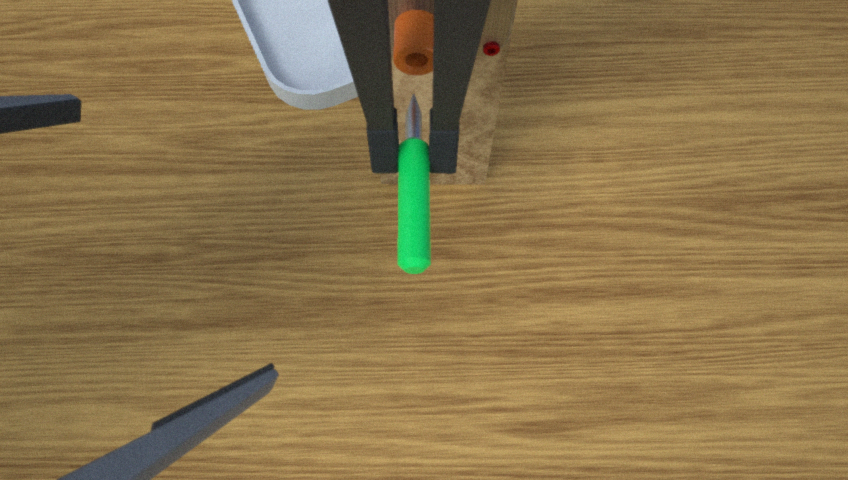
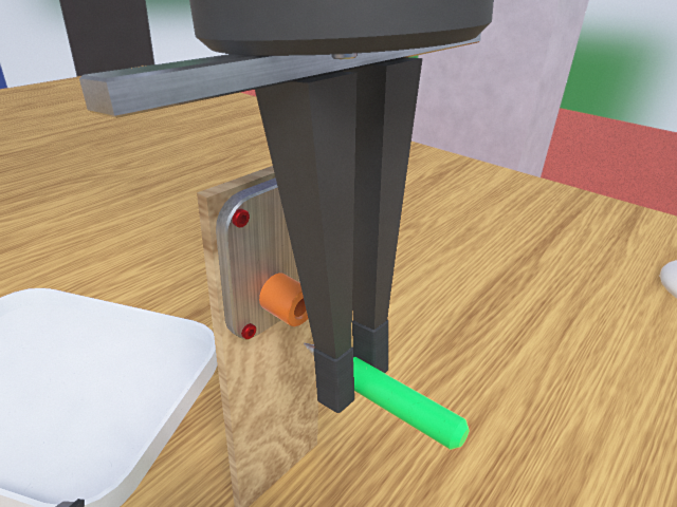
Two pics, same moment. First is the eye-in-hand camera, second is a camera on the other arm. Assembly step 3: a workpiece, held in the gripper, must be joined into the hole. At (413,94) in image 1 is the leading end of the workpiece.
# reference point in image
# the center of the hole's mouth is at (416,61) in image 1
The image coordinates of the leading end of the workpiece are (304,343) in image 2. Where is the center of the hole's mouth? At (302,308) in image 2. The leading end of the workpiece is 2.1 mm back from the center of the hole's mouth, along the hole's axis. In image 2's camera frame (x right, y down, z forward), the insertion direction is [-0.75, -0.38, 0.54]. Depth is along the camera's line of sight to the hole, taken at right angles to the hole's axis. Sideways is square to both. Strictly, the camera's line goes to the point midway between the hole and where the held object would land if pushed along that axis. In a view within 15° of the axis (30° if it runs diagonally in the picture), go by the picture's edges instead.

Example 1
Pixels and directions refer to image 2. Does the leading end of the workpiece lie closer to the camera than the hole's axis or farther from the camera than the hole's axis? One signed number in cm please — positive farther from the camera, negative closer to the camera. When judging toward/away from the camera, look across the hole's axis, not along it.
0.98

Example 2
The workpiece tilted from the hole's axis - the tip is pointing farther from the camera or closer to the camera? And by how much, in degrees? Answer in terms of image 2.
1° farther

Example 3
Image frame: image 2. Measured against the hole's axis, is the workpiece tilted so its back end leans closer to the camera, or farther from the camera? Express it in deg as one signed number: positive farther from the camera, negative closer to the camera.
-1

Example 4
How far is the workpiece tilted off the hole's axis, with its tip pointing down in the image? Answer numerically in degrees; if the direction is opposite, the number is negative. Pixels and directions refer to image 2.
2

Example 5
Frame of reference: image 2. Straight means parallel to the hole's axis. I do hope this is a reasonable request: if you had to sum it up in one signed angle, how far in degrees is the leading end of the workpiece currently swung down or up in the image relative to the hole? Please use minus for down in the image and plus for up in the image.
-2°
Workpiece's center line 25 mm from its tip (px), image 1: (413,160)
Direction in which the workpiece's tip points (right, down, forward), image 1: [-0.01, -0.91, 0.41]
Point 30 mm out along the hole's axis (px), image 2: (372,350)
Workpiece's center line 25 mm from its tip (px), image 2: (361,377)
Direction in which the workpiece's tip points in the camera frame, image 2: [-0.76, -0.34, 0.55]
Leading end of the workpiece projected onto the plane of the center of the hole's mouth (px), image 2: (300,341)
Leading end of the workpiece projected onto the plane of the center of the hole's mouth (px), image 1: (413,89)
